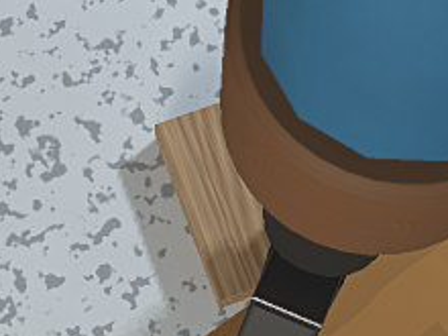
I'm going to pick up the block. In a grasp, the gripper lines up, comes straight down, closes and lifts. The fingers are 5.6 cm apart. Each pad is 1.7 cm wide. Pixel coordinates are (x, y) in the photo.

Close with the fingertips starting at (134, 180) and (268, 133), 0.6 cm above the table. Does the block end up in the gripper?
Yes.
